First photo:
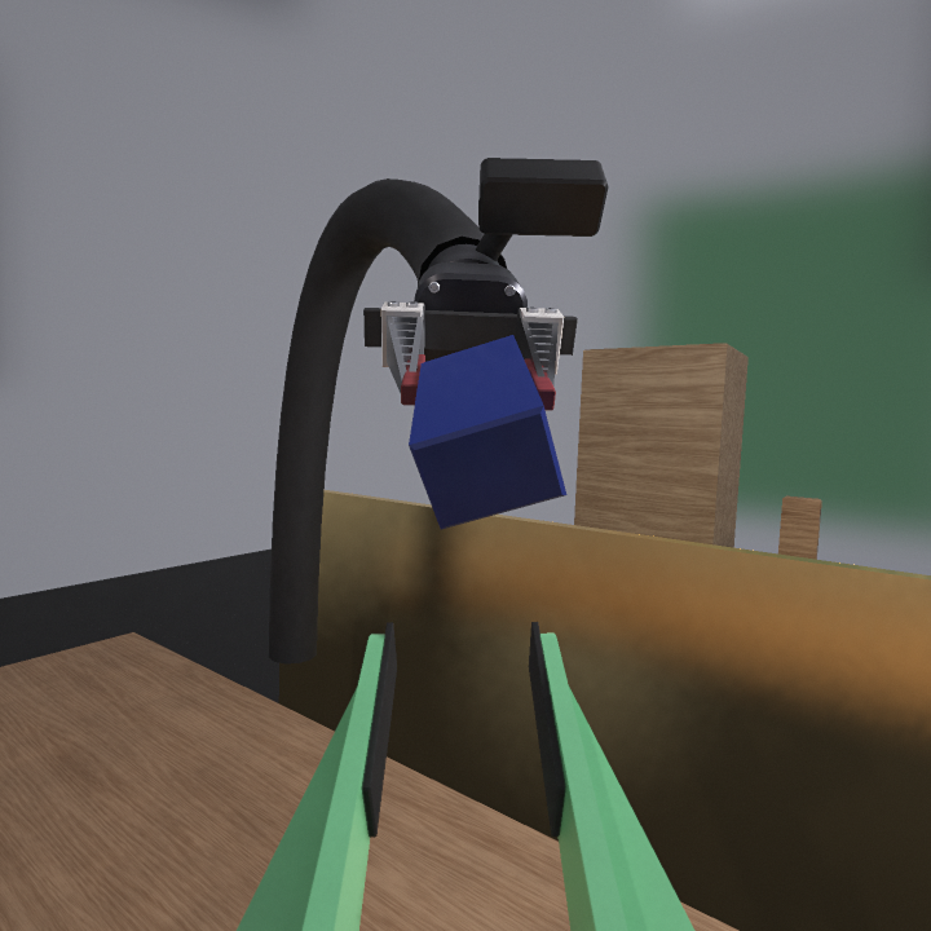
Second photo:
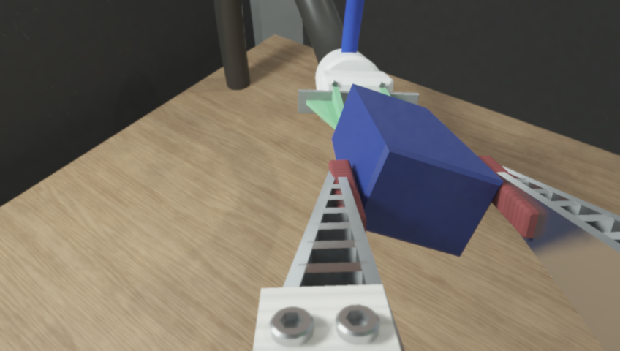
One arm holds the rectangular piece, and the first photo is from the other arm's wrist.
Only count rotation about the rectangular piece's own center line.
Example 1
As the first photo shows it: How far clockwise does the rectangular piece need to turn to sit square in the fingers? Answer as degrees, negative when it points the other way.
20
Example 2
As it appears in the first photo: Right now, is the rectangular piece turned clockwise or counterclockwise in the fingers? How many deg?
Counterclockwise, 20 degrees
